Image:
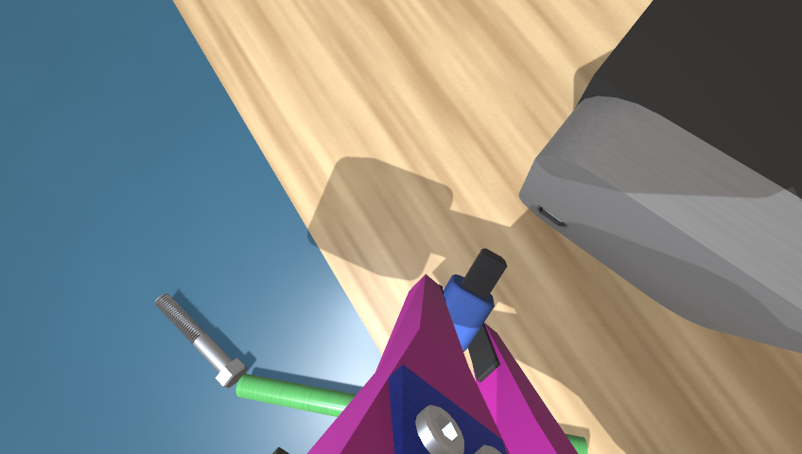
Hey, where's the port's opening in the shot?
[551, 217]
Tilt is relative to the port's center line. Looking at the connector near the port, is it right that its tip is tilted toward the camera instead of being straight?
Yes
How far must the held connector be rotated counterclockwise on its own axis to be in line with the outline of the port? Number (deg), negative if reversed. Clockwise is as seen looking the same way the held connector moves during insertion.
11
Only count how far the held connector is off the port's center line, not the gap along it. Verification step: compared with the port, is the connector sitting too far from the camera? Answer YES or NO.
YES
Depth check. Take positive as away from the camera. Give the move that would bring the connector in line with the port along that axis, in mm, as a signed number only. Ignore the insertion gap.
-2.9
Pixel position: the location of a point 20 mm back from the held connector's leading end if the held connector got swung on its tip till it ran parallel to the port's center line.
[451, 308]
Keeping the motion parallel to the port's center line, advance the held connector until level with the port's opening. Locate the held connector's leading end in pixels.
[533, 207]
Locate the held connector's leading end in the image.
[494, 255]
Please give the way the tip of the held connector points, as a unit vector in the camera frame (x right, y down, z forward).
[0.46, -0.85, -0.24]
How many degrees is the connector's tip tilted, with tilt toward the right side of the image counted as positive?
-6°
